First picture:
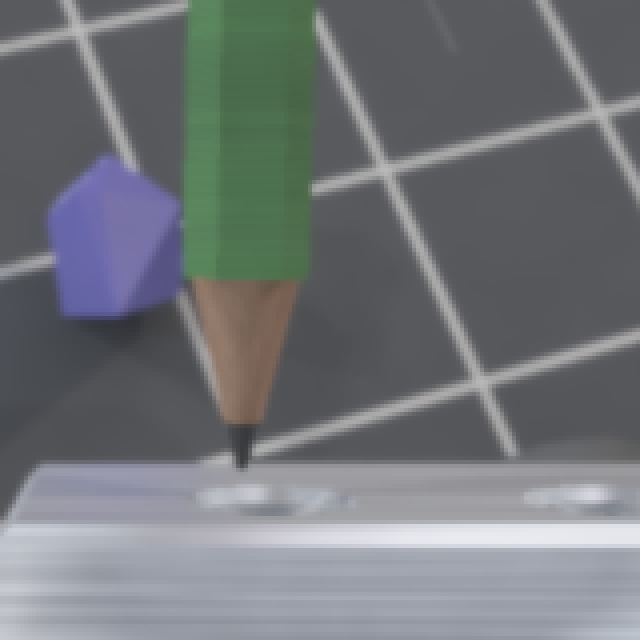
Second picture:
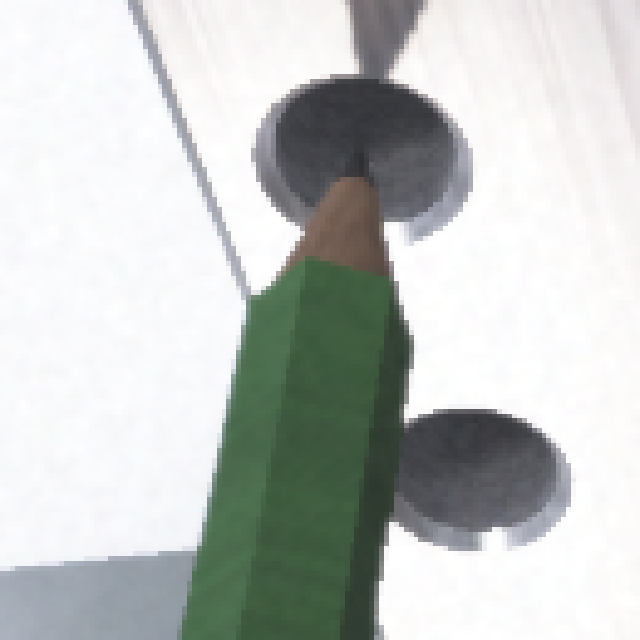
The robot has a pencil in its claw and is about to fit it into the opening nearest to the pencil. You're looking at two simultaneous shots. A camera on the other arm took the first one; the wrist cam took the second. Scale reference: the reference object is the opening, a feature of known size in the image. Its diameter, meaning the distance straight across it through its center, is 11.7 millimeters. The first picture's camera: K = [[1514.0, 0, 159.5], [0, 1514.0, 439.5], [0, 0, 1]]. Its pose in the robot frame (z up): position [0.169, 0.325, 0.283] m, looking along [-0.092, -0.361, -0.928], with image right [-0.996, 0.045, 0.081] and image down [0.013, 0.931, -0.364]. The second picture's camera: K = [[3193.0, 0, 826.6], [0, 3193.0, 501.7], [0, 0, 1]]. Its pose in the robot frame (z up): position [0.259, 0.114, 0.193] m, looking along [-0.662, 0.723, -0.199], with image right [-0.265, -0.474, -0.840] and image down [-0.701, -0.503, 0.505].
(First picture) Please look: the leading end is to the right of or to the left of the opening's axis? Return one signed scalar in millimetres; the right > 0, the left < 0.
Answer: -2
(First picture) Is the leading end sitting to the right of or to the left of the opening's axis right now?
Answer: Left
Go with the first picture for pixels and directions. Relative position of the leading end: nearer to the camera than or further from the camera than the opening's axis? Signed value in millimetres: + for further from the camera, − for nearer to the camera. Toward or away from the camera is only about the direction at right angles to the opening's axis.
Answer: 1
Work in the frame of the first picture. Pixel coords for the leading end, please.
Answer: [241, 468]
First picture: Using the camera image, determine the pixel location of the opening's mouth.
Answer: [270, 500]
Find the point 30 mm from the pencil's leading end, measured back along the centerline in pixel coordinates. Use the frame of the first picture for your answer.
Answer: [250, 95]
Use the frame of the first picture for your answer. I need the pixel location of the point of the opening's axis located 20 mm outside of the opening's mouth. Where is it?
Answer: [273, 254]
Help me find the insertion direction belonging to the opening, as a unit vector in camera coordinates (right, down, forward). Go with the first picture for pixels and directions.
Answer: [0.00, 0.99, 0.13]
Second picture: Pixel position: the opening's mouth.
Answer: [363, 164]
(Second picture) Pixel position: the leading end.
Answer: [360, 157]
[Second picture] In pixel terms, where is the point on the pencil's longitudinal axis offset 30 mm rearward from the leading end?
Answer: [303, 492]
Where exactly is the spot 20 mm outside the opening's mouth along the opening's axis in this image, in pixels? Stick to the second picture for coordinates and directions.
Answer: [329, 371]
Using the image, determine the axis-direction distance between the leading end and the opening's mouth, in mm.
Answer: 3 mm
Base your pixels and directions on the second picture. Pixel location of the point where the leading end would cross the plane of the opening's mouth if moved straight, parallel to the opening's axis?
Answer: [364, 132]
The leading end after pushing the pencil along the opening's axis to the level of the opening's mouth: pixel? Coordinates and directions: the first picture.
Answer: [241, 498]
